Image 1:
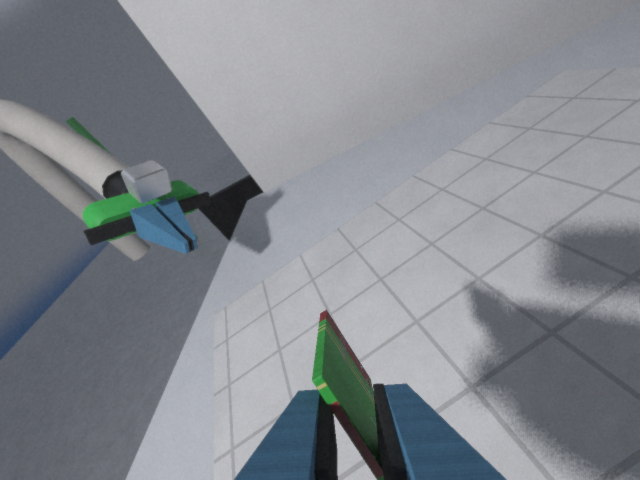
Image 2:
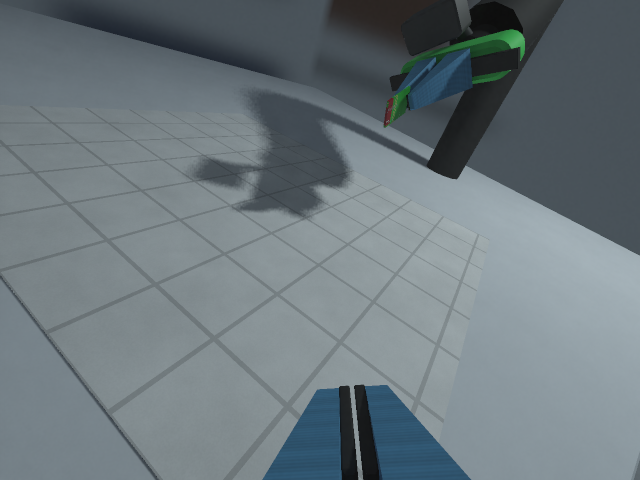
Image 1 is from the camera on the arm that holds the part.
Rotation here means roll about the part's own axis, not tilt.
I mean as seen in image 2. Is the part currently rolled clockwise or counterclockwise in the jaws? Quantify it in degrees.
26° clockwise

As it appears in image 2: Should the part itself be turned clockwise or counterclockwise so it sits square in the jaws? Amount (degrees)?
26° counterclockwise

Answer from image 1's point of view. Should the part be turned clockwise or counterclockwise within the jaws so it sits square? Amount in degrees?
26° clockwise

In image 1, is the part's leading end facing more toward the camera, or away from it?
Away

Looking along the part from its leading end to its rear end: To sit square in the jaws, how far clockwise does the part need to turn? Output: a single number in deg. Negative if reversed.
-26
